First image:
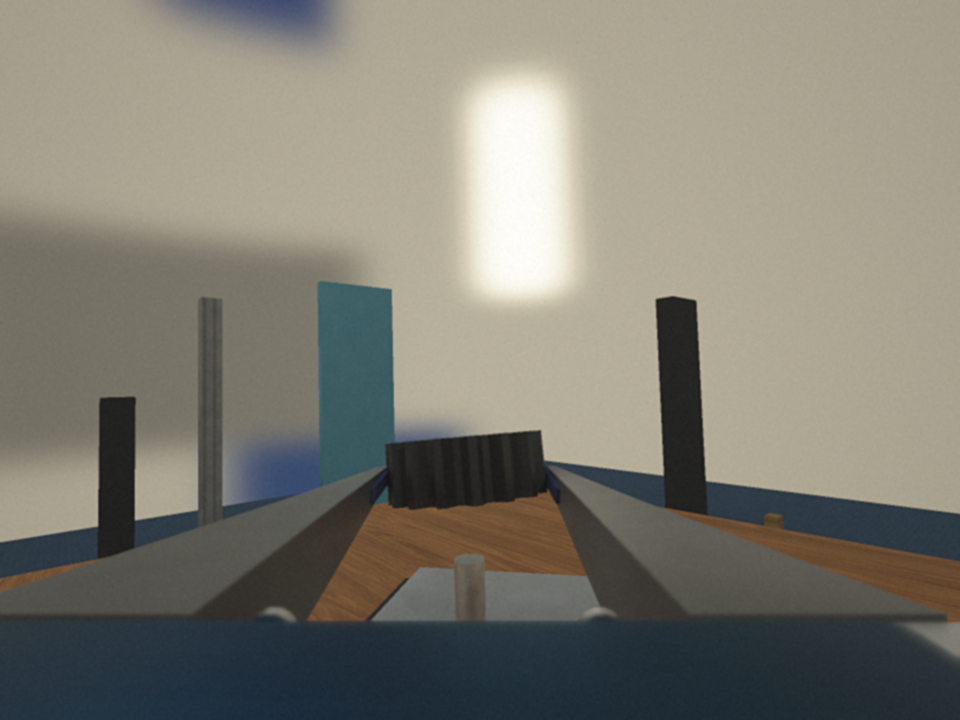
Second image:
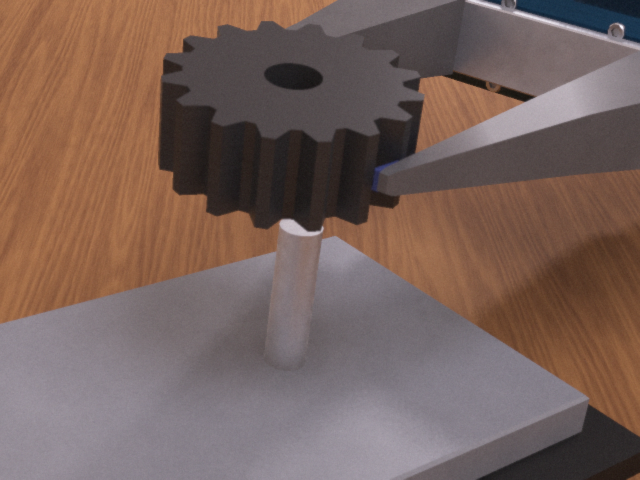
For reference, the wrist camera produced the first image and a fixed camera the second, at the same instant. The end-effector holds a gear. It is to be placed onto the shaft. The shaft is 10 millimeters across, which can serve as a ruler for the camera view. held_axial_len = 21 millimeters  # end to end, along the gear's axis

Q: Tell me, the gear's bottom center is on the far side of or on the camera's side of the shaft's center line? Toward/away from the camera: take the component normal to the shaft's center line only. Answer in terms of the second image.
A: camera's side

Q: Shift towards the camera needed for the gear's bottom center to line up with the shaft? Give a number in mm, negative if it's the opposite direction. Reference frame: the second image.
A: -7.0

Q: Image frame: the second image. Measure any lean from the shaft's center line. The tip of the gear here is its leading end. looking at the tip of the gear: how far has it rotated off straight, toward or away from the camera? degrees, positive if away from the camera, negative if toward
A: +7°

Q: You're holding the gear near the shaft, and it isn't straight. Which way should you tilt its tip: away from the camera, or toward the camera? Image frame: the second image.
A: toward

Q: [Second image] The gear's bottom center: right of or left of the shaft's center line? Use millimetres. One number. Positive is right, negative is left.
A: -5.3

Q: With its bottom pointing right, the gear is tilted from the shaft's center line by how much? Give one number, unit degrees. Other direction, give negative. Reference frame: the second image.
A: 1

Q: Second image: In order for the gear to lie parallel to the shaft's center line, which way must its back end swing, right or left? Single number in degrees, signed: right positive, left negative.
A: 1
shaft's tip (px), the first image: (469, 558)
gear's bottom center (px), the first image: (468, 496)
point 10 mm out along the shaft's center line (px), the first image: (468, 527)
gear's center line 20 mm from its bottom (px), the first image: (464, 438)
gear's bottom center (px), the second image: (285, 162)
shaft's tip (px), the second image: (301, 226)
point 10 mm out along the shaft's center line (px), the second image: (306, 186)
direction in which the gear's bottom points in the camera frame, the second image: [-0.10, 0.83, 0.55]
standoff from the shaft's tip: 18.1 mm
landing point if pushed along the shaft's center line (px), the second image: (276, 236)
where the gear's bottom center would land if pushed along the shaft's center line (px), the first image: (470, 550)
